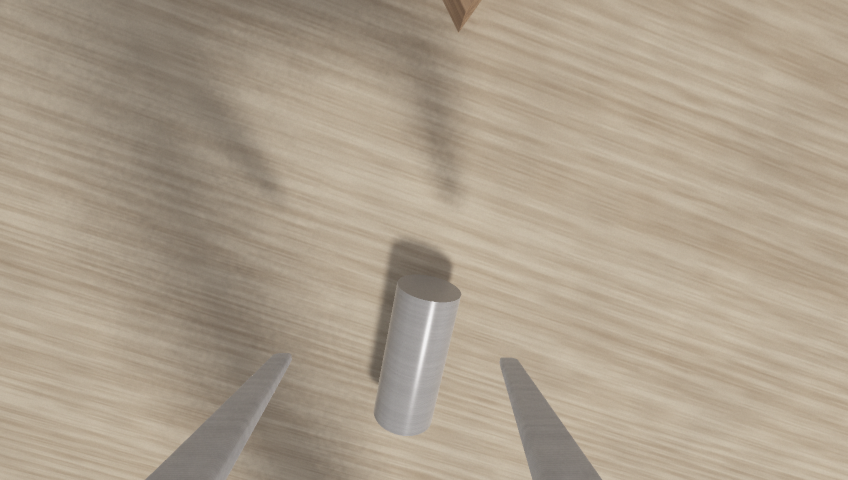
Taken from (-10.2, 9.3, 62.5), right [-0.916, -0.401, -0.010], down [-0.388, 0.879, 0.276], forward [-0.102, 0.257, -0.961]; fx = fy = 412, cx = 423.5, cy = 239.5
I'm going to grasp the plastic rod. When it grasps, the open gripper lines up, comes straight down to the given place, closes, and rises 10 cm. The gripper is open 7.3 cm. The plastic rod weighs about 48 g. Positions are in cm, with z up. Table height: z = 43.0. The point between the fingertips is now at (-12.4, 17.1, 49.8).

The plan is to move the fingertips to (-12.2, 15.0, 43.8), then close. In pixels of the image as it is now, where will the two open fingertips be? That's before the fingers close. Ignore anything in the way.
(341, 251) and (493, 254)

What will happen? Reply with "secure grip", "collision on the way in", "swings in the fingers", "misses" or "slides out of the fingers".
misses

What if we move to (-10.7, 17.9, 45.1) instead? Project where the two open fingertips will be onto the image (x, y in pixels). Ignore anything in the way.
(284, 301) and (442, 304)

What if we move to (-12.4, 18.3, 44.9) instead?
(316, 320) and (471, 323)

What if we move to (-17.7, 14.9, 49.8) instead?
(454, 362) and (662, 366)

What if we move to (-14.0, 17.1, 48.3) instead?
(343, 350) and (530, 353)

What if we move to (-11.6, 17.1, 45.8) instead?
(302, 300) and (467, 303)

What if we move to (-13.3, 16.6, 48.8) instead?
(325, 340) and (520, 344)

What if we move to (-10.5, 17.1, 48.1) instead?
(258, 314) and (446, 318)

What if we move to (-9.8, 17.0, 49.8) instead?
(219, 327) and (431, 331)
